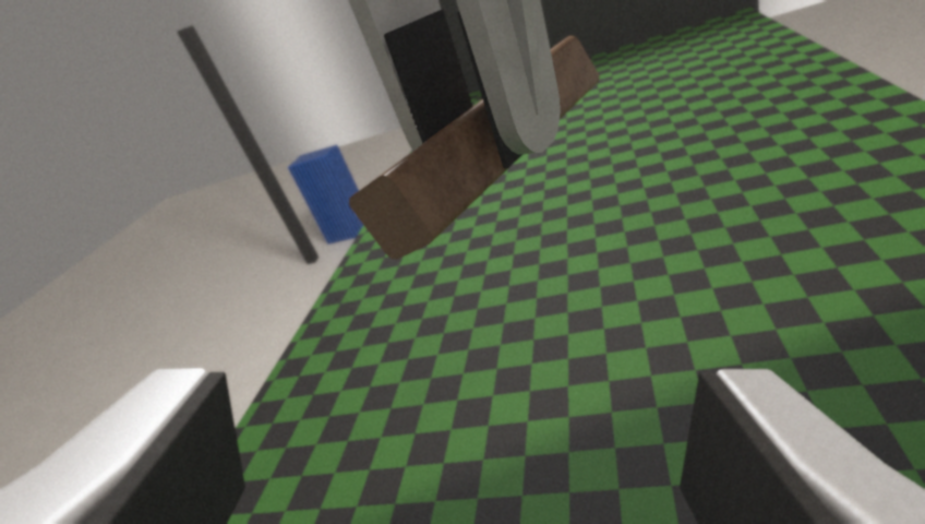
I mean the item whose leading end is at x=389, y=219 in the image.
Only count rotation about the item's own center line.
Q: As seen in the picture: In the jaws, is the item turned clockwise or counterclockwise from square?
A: Counterclockwise
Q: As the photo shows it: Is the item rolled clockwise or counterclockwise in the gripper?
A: Counterclockwise
